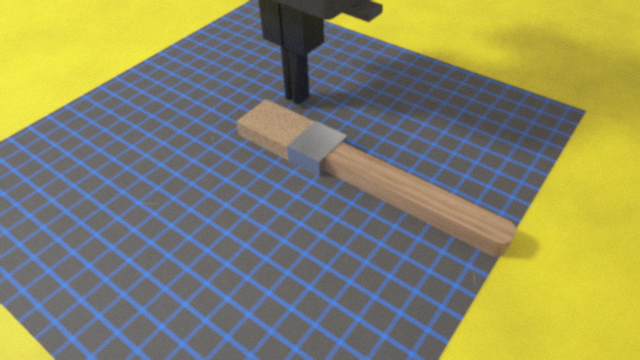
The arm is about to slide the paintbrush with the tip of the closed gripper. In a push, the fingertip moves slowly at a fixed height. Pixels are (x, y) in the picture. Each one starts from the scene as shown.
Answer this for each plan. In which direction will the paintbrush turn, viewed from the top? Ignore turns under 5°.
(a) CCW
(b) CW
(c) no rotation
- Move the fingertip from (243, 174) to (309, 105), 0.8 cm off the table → b
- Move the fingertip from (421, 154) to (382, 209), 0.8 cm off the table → b
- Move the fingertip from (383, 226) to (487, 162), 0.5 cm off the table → a
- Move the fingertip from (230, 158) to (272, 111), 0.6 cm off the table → b
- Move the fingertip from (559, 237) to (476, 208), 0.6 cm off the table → c
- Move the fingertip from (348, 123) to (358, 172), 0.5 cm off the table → c
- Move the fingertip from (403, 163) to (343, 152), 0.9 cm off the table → c
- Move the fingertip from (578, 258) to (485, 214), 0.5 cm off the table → c
